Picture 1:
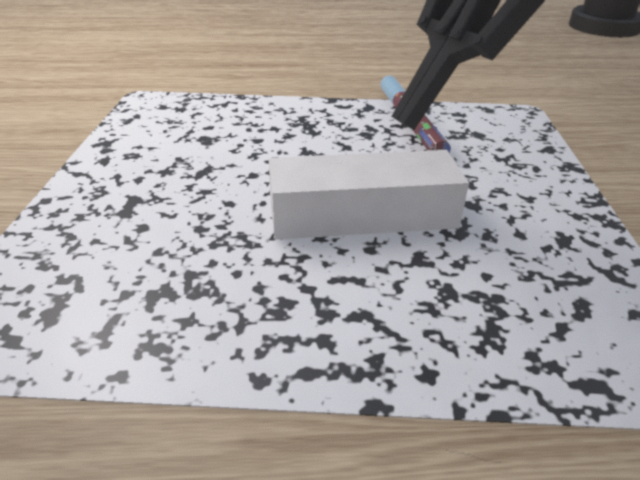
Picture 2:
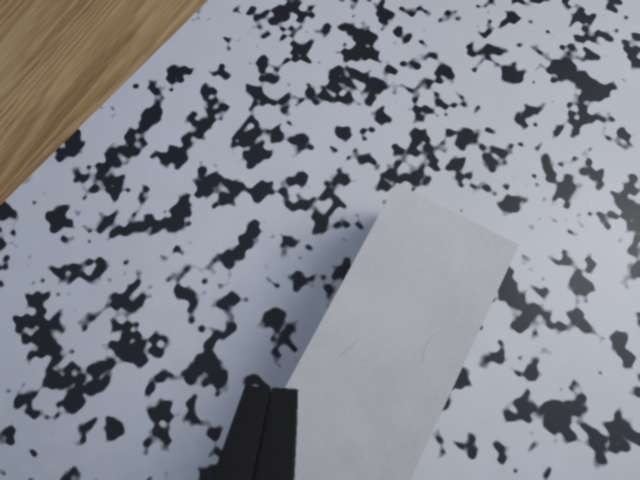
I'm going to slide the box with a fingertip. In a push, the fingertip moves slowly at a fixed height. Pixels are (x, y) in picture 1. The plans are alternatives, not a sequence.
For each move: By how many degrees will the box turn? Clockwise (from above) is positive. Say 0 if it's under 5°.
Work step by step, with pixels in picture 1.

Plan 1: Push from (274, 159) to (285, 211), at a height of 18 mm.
Center of mass: (363, 193)
Looking along the push, its line passes 53 mm right of the center of mass.
Pushing on the right turns it counterclockwise.
Answer: -32

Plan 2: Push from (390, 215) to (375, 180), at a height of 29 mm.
Center of mass: (363, 193)
Looking along the push, its line passes 6 mm right of the center of mass.
Pushing on the right turns it counterclockwise.
Answer: -19

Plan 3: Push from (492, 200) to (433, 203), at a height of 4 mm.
Center of mass: (363, 193)
Looking along the push, its line passes 2 mm right of the center of mass.
That leaves almost no lever to turn it.
Answer: 0

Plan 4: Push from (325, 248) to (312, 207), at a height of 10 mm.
Center of mass: (363, 193)
Looking along the push, its line passes 34 mm left of the center of mass.
Pushing on the left turns it clockwise.
Answer: 29

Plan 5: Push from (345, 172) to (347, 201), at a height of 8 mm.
Center of mass: (363, 193)
Looking along the push, its line passes 10 mm right of the center of mass.
Pushing on the right turns it counterclockwise.
Answer: -19
